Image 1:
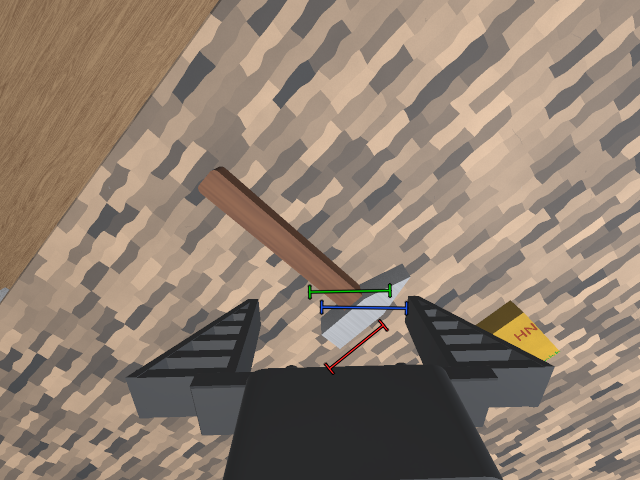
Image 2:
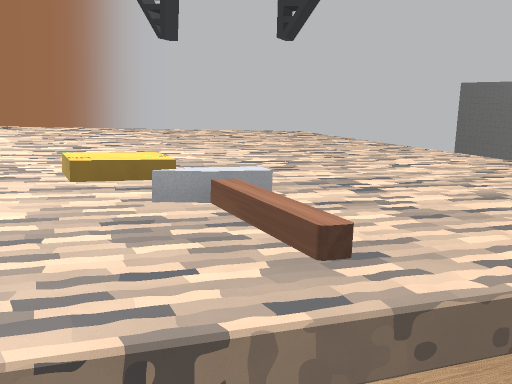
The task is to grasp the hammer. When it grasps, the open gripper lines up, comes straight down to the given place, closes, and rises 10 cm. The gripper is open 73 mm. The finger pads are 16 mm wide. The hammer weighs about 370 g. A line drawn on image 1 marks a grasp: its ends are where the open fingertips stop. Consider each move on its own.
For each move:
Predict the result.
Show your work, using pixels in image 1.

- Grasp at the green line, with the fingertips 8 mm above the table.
Open fingertips: (309, 292) and (389, 290)
Way in: a finger hits the hammer at (398, 292).
Answer: A finger hits the hammer on the way in.

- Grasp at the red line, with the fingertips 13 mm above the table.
Open fingertips: (329, 368) and (383, 325)
Way in: clear.
Between the pads: nothing. They close 10 mm to the side of it.
Answer: The fingers miss it, and close on air.
